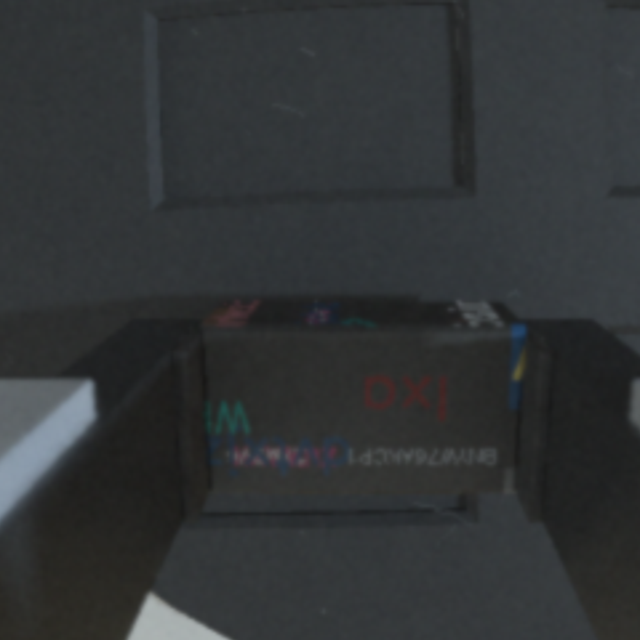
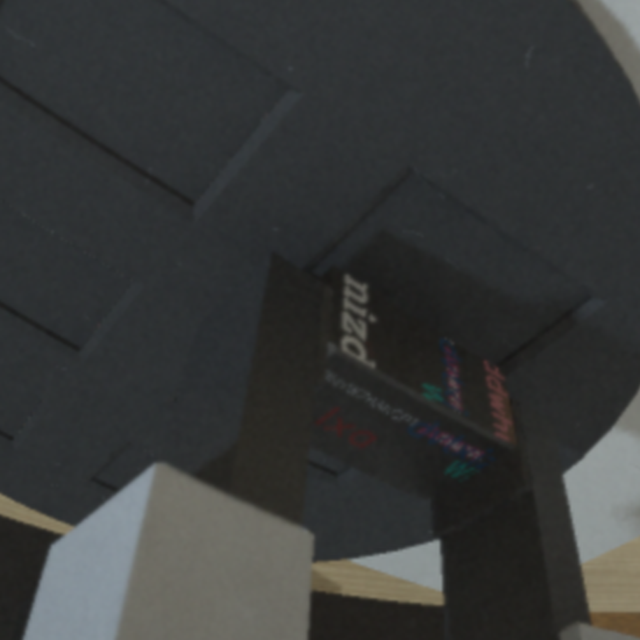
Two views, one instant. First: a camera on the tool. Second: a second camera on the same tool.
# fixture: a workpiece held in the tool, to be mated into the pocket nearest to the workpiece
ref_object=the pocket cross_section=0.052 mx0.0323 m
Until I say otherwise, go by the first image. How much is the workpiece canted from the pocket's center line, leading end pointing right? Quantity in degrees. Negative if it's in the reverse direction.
-1
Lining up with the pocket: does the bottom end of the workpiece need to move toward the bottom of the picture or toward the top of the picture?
down
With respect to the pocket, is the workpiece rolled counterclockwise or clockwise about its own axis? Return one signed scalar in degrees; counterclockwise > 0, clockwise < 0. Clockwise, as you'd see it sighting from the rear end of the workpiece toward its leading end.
-2
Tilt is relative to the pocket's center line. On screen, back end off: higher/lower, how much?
Lower, 2°
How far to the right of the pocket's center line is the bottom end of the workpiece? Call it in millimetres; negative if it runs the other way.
+7.6
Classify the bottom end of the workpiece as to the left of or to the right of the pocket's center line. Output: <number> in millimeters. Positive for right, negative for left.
+7.6
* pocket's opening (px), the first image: (321, 434)
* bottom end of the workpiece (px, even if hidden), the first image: (362, 375)
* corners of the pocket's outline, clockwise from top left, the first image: (171, 349), (467, 340), (467, 513), (187, 519)
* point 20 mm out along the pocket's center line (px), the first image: (312, 471)
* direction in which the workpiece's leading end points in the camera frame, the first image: [0.00, -0.25, 0.97]
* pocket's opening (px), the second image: (454, 293)
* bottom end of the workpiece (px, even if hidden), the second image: (382, 354)
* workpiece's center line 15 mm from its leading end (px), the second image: (382, 413)
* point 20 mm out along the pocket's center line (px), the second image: (461, 368)
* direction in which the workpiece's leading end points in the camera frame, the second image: [0.00, -0.51, 0.86]
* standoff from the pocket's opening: 11.9 mm
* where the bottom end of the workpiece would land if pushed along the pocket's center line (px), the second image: (382, 311)
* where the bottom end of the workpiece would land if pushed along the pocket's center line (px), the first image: (364, 360)
